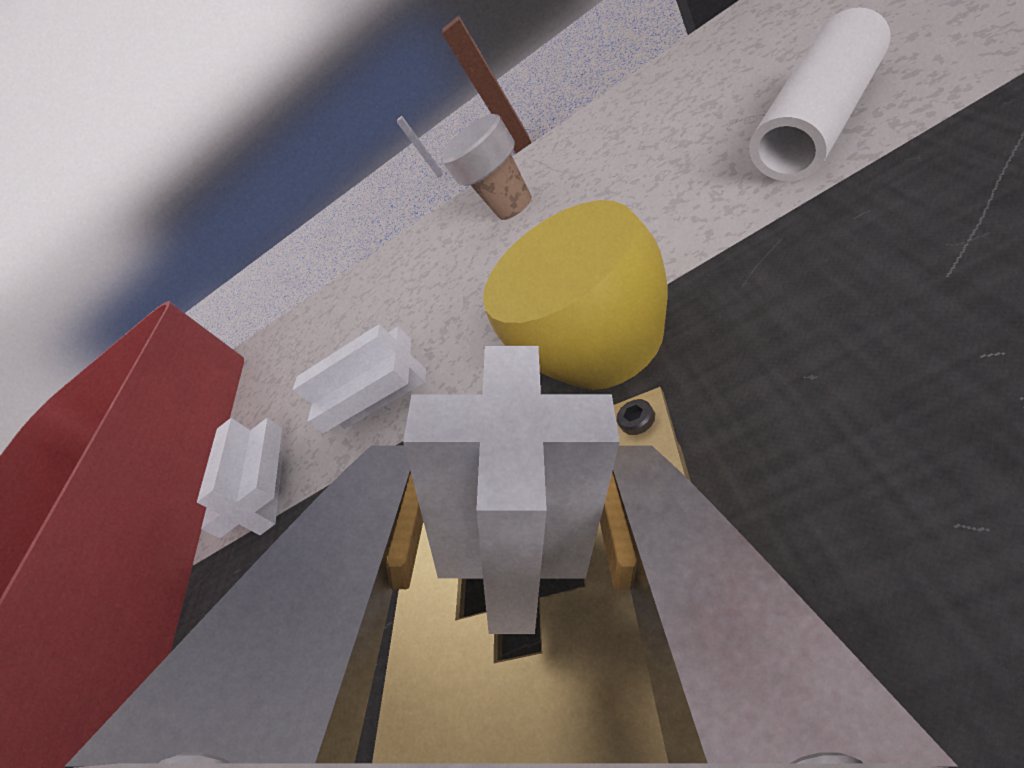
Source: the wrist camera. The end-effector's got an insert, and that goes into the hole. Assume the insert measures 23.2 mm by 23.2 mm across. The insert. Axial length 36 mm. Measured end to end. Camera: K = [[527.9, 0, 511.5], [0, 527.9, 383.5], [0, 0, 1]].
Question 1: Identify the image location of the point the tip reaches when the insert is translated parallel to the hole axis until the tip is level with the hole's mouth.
[532, 573]
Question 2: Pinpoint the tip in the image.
[511, 558]
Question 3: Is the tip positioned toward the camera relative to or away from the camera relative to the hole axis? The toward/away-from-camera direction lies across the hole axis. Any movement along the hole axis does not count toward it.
toward
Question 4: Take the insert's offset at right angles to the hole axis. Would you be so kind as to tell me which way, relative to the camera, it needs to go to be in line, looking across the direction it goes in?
Away from the camera
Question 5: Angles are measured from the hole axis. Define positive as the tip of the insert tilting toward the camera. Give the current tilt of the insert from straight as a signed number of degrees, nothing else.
-26.4
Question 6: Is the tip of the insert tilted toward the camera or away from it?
away
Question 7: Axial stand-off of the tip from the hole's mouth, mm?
6.4 mm
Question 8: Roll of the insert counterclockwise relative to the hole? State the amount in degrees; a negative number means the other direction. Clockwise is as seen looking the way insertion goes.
-0.6
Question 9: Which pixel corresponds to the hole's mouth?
[516, 578]
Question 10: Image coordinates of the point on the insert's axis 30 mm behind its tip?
[511, 448]
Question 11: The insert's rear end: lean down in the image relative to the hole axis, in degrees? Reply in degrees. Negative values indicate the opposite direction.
-19.3
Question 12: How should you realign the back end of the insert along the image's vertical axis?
Tilt it down
